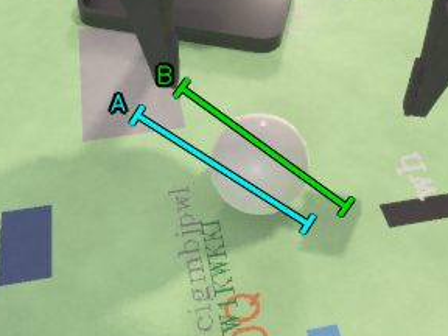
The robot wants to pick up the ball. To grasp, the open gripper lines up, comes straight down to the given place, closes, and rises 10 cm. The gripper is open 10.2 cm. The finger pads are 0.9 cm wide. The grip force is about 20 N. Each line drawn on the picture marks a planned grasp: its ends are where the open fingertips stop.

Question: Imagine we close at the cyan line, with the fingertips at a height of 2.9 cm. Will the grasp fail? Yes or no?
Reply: Yes
